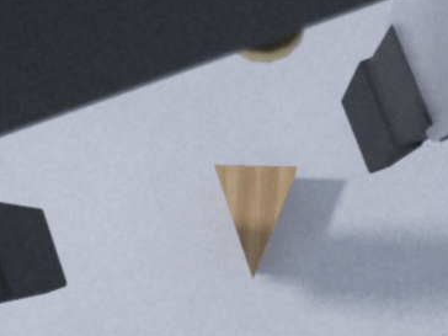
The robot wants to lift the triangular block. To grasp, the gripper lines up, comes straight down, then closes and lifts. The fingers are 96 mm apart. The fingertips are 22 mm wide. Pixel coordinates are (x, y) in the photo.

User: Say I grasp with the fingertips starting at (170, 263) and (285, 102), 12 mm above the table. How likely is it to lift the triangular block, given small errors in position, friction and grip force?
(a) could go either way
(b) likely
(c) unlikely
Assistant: a
